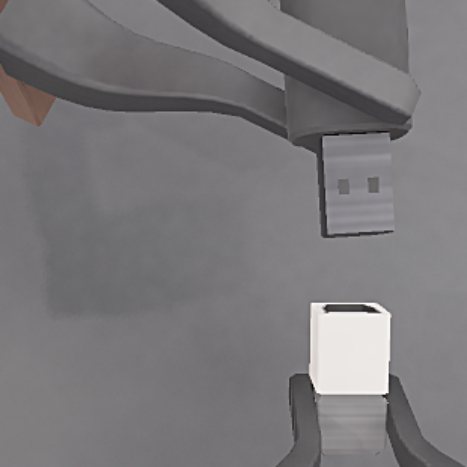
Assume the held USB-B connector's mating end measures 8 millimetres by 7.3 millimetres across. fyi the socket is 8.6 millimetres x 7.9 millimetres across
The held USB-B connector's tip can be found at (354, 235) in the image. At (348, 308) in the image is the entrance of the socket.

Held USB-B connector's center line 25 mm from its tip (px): (343, 31)
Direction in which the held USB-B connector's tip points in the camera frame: [0.06, 1.00, 0.04]
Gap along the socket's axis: 13.8 mm
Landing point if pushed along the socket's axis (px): (351, 344)
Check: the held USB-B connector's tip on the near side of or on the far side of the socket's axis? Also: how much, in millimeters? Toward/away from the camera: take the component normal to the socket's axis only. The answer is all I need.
Near side, 25.6 mm
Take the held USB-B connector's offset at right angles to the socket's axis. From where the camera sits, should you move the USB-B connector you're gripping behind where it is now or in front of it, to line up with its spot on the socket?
Behind
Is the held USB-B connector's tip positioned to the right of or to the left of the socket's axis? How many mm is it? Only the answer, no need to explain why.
Right, 0.5 mm
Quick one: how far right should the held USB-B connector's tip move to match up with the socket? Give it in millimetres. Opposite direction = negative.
-0.5
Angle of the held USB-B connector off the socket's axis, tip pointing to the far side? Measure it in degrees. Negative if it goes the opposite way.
-5
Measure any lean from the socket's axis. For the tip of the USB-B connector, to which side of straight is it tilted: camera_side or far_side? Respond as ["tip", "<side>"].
["tip", "camera_side"]
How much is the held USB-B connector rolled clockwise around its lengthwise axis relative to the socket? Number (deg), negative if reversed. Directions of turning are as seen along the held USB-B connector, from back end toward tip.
-2
